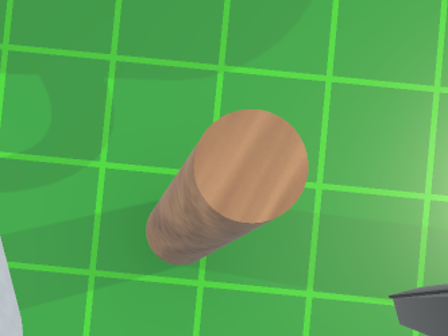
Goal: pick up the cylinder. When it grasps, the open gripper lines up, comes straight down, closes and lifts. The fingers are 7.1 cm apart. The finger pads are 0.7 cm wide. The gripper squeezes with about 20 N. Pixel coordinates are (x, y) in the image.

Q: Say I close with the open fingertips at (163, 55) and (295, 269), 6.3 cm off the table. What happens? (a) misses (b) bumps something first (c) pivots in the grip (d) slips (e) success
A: e
